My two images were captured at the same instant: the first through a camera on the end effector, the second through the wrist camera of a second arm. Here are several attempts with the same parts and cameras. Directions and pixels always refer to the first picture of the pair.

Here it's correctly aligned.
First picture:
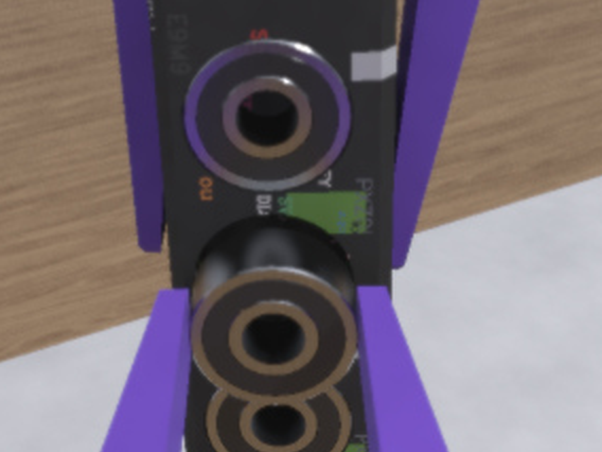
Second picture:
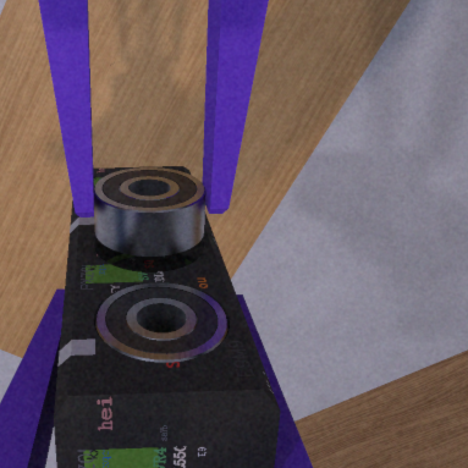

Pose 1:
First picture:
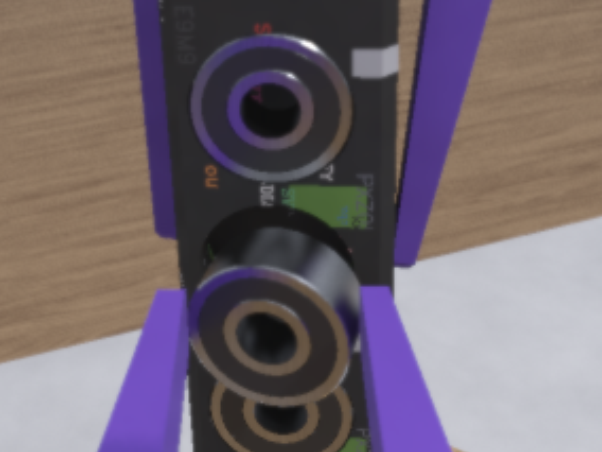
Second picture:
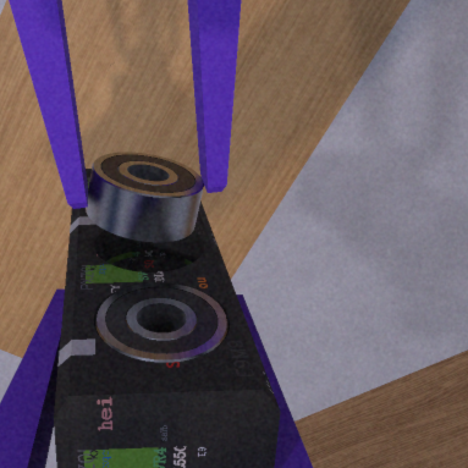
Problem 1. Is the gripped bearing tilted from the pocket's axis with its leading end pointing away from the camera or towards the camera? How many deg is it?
towards, 1 degree
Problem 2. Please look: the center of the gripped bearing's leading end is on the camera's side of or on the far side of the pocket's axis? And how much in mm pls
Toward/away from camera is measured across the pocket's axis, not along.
camera's side, 1.0 mm

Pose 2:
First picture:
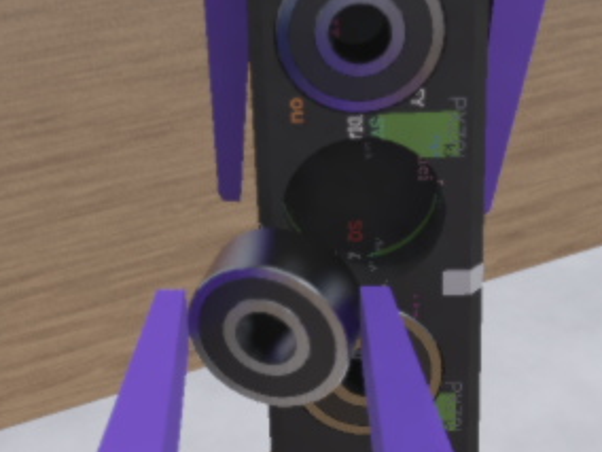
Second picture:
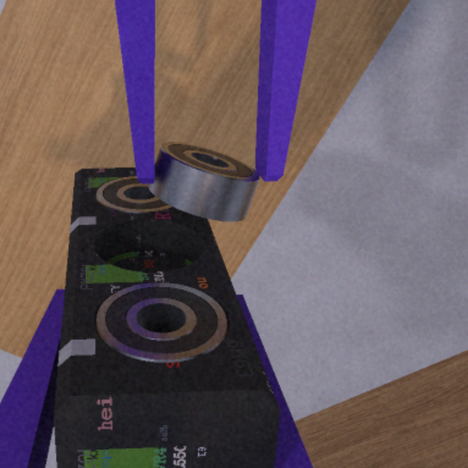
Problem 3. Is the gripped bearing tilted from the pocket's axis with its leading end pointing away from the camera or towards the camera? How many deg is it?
towards, 4 degrees
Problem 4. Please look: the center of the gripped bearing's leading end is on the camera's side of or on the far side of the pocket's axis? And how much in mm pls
far side, 10.9 mm
